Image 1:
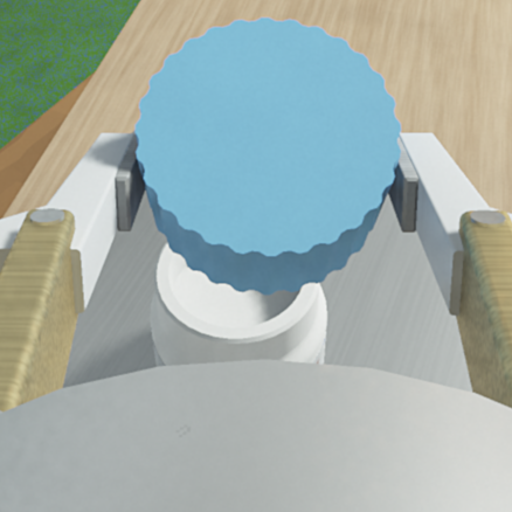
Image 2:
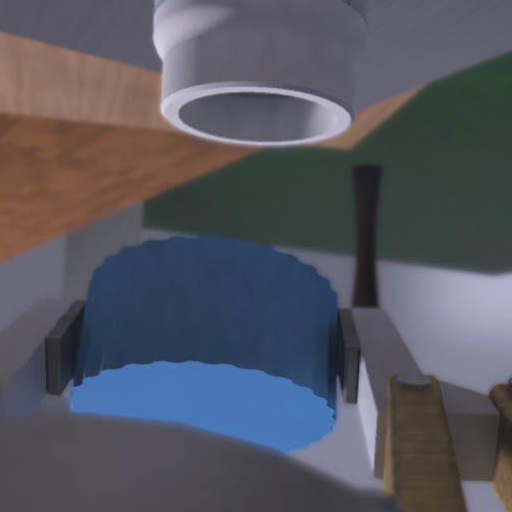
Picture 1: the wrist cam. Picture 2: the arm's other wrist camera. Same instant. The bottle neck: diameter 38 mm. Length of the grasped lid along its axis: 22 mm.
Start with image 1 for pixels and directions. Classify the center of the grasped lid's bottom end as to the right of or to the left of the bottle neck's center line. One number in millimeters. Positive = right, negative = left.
6.1
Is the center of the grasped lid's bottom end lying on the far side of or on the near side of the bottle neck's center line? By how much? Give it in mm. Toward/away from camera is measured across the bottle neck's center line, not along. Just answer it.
8.0 mm to the near side
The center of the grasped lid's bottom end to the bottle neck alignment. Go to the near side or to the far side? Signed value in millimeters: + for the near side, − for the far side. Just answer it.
-8.0
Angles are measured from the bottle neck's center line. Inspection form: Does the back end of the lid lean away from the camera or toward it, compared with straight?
The back end leans 21° toward the camera.
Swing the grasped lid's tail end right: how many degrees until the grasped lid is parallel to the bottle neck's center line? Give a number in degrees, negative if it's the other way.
-1
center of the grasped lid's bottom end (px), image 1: (264, 179)
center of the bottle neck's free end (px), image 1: (236, 269)
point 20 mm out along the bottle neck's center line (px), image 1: (234, 209)
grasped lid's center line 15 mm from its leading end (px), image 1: (266, 145)
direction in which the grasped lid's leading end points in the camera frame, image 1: [0.00, 0.48, 0.88]
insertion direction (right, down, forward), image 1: [0.02, 0.77, 0.64]
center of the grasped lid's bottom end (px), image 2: (215, 301)
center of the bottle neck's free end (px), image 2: (258, 119)
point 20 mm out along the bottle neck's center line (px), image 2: (254, 218)
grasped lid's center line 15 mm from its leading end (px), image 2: (207, 377)
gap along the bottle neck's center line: 37.1 mm
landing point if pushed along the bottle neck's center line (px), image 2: (223, 104)
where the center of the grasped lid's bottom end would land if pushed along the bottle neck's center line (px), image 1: (264, 298)
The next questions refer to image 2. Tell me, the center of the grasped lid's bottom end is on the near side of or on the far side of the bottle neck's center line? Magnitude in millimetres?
7.5 mm to the near side
